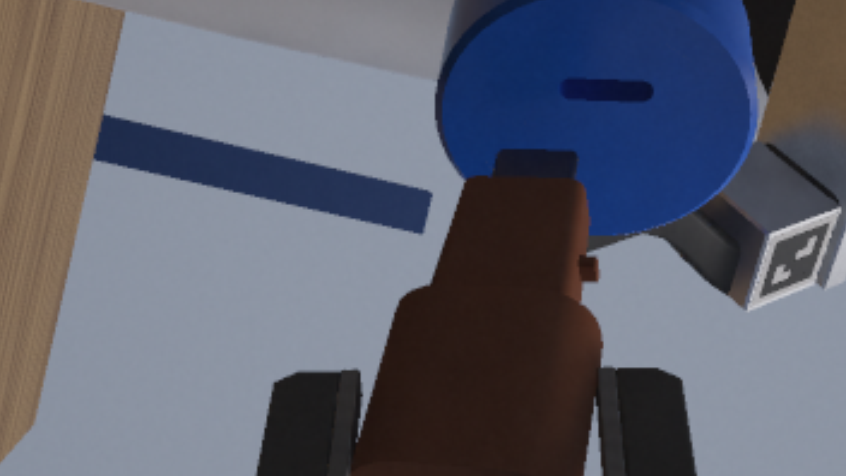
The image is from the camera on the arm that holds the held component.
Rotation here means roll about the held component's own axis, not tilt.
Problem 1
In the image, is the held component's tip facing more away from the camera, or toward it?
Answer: away

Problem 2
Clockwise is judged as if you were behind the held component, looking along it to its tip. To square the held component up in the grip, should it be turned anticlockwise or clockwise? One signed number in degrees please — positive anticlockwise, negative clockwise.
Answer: -8.0

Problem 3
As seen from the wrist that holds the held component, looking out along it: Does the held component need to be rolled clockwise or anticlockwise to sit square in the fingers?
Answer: clockwise

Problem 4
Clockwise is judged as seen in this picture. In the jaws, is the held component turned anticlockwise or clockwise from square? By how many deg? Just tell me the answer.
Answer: 8.0° anticlockwise

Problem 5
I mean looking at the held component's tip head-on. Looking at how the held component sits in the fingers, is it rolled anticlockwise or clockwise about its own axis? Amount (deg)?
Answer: 8.0° clockwise
